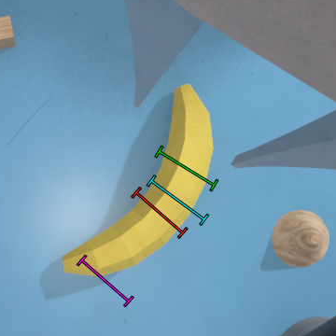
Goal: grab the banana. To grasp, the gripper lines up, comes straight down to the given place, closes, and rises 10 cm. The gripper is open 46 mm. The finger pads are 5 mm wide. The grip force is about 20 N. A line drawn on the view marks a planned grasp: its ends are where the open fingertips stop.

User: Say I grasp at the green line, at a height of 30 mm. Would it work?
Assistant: No.
